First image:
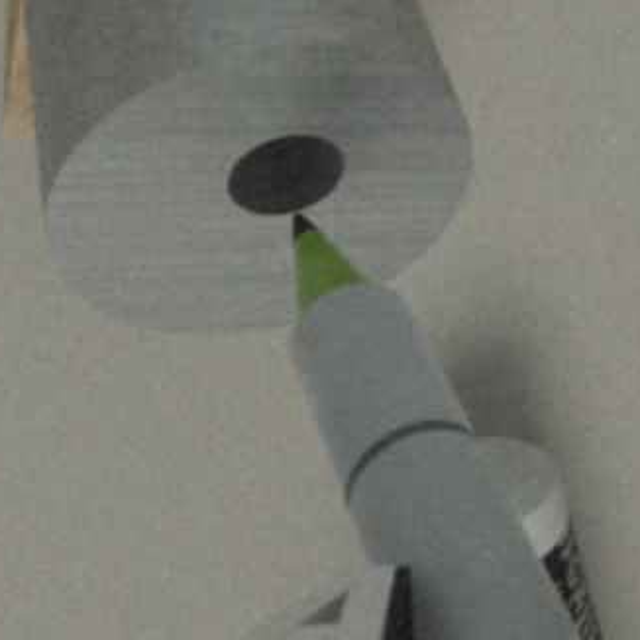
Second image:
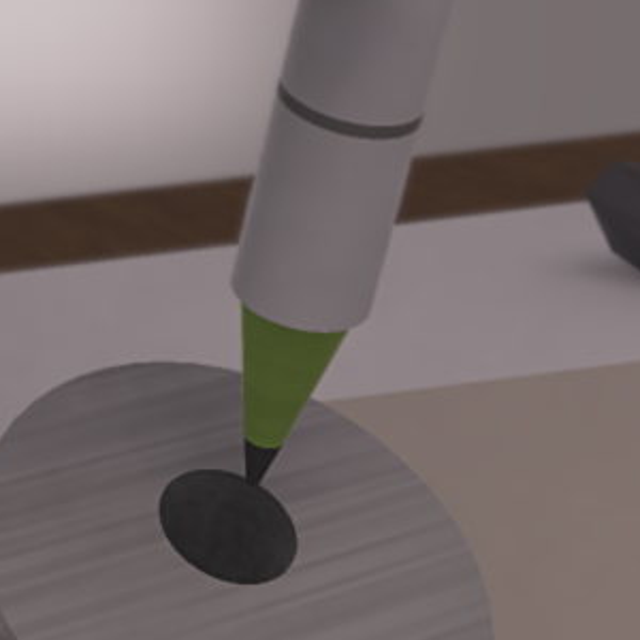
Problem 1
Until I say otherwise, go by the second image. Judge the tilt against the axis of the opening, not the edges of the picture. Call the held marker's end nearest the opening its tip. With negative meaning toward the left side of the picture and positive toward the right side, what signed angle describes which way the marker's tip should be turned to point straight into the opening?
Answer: -12.1°

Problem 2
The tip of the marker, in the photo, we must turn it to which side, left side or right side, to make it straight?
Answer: left

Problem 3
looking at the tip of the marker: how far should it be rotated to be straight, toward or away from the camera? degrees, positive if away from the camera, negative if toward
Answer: +8.9°

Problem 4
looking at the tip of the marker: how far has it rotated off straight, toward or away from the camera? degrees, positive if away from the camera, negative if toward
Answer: -8.9°
